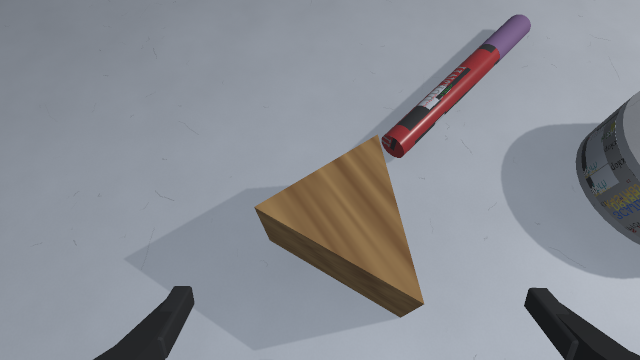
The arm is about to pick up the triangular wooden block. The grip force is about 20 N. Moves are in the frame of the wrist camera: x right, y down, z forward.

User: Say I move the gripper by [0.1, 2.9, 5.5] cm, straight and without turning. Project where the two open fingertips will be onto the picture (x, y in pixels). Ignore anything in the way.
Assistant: [238, 316] and [456, 318]

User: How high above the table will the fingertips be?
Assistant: -0.5 cm

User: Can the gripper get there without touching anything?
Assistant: No.

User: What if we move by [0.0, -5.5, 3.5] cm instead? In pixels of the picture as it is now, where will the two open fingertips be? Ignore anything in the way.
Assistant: [225, 136] and [473, 136]

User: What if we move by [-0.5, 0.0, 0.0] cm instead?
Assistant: [179, 294] and [510, 296]

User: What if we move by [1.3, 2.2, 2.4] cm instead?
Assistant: [251, 331] and [523, 333]

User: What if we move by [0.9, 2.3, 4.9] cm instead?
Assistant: [253, 309] and [480, 310]

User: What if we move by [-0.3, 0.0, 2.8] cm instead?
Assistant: [213, 271] and [476, 272]
